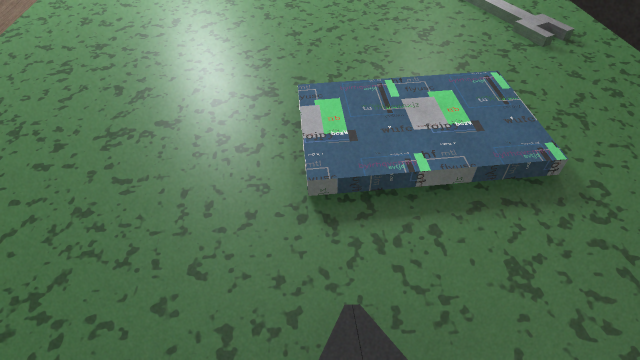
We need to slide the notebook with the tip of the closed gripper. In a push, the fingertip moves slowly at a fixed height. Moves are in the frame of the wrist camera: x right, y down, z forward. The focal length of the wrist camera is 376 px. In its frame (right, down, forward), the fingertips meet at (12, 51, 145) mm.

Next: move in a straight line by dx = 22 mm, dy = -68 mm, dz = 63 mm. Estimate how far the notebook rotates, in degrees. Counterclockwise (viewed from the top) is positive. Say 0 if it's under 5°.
-9
